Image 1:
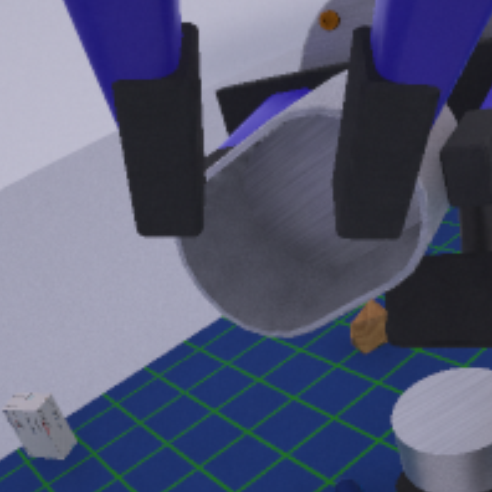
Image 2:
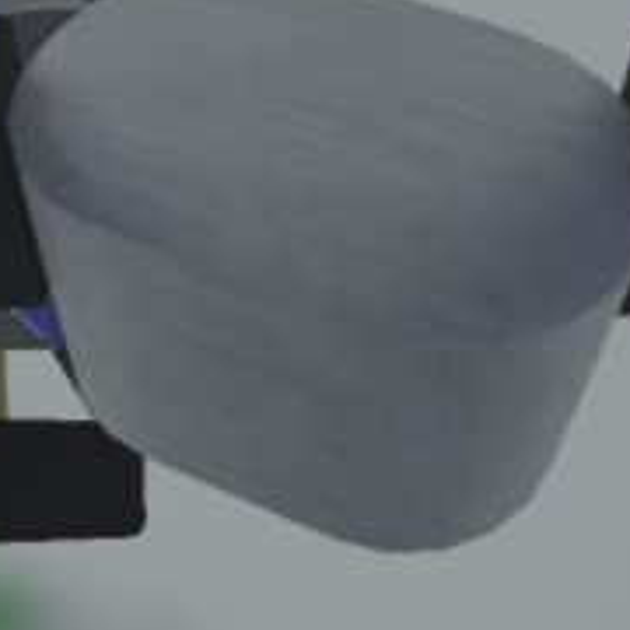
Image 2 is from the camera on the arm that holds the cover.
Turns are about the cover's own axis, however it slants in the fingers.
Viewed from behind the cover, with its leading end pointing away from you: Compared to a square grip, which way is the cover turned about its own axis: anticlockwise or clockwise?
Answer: clockwise

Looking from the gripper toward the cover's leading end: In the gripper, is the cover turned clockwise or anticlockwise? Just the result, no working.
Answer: clockwise

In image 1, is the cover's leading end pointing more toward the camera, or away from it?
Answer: toward

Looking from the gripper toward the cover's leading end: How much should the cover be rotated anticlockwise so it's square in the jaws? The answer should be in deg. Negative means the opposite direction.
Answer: 25
